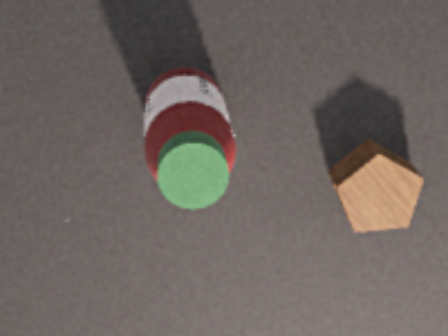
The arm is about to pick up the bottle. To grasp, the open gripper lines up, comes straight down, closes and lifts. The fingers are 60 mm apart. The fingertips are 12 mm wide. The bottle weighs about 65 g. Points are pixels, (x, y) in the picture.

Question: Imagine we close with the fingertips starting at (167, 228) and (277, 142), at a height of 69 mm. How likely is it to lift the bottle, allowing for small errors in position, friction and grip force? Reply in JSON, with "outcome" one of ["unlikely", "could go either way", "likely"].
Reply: {"outcome": "unlikely"}
